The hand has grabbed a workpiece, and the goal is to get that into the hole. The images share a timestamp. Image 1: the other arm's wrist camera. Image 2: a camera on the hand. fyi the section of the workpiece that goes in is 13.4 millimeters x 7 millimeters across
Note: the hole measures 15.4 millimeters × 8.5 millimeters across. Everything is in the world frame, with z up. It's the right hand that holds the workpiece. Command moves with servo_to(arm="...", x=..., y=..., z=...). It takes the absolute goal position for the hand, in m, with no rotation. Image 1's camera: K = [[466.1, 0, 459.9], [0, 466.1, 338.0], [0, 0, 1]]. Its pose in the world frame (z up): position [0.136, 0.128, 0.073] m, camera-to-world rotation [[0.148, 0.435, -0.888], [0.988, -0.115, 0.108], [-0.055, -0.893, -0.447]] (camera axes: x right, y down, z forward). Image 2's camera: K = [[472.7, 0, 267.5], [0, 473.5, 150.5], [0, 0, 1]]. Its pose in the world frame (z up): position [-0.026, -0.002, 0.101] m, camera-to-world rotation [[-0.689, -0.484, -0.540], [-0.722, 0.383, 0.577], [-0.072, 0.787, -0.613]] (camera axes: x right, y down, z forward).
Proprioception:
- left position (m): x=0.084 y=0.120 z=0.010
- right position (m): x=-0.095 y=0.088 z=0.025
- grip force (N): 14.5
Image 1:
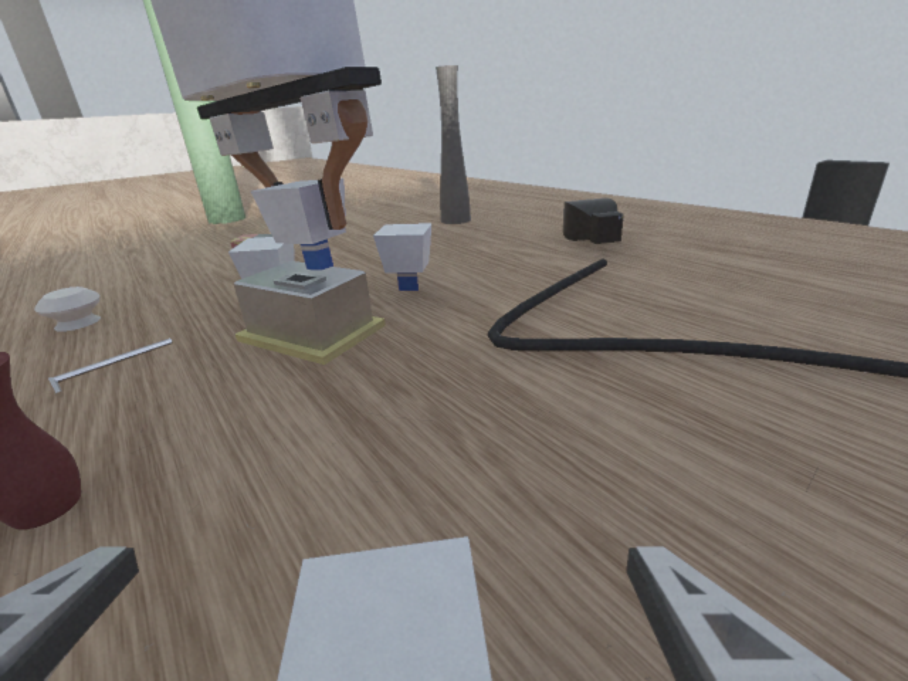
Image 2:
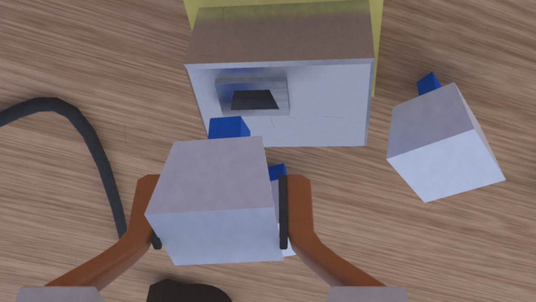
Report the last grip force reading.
14.5 N
